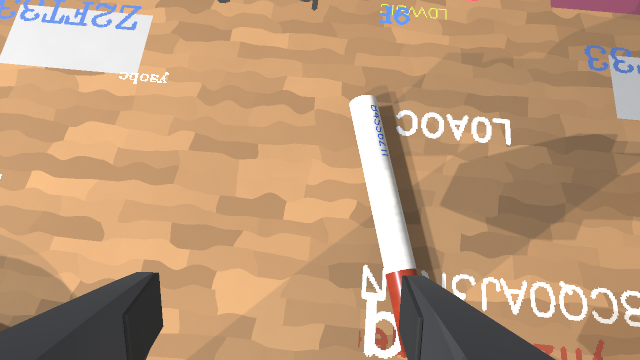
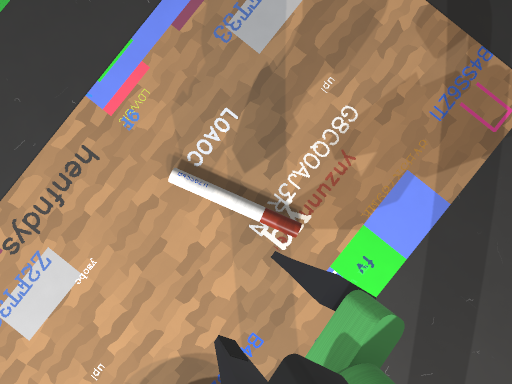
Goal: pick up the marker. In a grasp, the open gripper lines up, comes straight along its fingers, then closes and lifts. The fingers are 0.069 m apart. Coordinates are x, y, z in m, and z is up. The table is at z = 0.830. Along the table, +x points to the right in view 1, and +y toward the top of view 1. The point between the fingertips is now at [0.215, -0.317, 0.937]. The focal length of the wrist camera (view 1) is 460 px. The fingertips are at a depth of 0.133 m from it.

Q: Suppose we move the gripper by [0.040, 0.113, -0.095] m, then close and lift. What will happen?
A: It's held firmly, and lifts cleanly.
